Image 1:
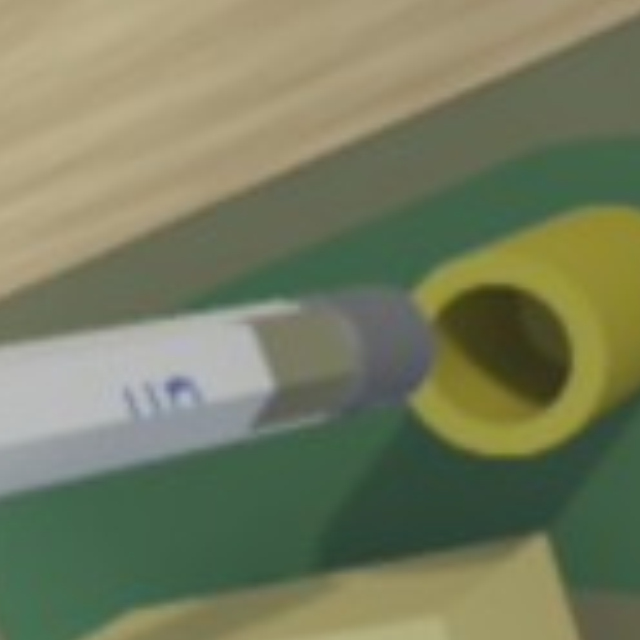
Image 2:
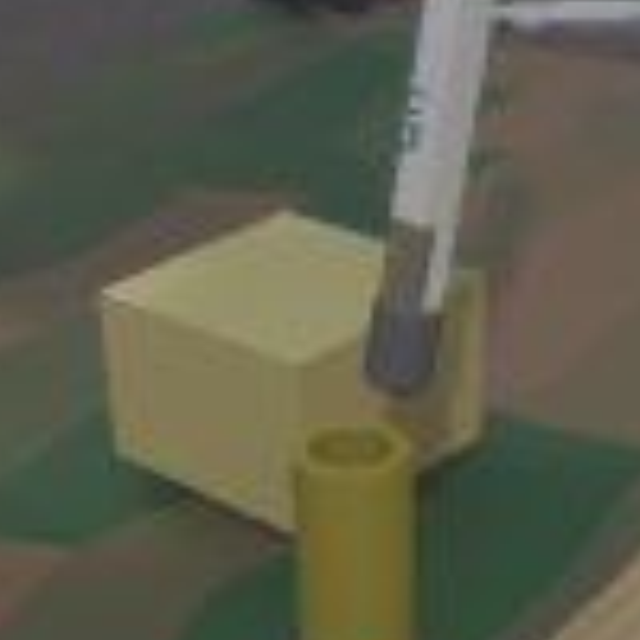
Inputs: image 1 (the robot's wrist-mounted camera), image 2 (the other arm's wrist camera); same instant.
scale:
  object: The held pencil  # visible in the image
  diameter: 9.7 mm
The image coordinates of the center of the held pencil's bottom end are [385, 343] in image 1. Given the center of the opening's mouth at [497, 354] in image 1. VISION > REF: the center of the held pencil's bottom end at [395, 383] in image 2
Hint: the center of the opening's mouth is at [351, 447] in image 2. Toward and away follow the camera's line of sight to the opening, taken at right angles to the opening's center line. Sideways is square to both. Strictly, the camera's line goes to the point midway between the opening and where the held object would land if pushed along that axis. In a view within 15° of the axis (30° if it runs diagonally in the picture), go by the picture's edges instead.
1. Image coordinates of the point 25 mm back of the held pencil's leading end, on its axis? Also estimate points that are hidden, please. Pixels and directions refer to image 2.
[424, 213]

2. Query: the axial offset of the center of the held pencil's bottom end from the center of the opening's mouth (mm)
9.2

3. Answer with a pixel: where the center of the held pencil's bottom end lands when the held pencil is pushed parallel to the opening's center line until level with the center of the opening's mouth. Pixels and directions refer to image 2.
[396, 442]

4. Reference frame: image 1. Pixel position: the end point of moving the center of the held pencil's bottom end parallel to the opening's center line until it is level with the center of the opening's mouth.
[422, 326]

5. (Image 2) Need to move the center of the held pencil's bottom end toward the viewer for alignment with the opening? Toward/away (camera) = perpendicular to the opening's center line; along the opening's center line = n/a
Yes

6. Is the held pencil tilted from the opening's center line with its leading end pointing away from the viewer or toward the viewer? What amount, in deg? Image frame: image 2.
2.4° toward

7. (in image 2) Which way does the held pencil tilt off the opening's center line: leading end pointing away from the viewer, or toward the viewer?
Toward

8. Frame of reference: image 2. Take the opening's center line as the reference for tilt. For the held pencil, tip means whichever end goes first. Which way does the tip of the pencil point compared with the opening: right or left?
Left

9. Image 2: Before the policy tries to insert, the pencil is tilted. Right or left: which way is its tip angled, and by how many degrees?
Left, 9.8 degrees
